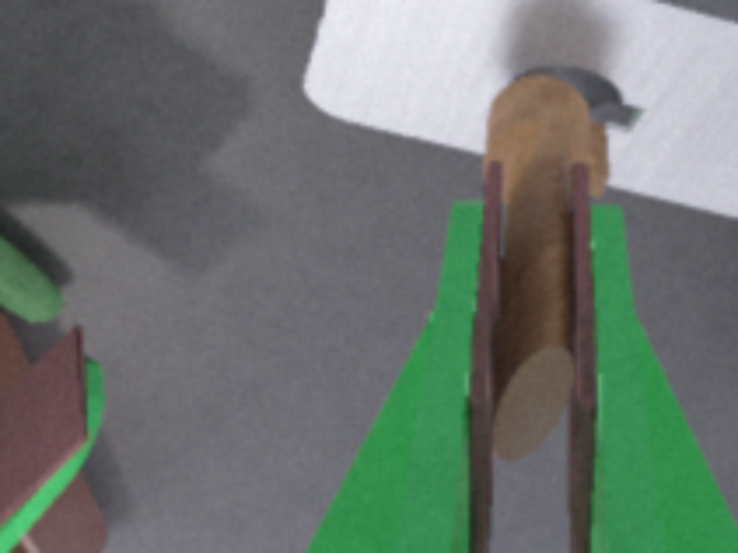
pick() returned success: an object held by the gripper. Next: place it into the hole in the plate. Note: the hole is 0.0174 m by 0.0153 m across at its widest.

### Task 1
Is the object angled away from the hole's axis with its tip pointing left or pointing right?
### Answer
left
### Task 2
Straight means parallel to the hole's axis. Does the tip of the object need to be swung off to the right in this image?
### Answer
Yes.
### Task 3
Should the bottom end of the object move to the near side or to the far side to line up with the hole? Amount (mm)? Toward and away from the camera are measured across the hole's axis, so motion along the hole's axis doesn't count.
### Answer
1 mm to the far side
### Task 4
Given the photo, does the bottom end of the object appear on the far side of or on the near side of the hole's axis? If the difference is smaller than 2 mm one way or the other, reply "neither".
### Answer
neither
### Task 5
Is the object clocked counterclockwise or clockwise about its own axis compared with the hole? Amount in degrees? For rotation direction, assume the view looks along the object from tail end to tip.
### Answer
0 deg
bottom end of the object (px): (538, 116)
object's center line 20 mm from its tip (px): (536, 221)
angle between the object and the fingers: 0 deg
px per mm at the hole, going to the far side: 4.3
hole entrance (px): (564, 102)
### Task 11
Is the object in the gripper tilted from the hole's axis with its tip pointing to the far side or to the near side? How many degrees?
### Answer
21 deg to the far side
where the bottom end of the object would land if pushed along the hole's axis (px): (540, 96)
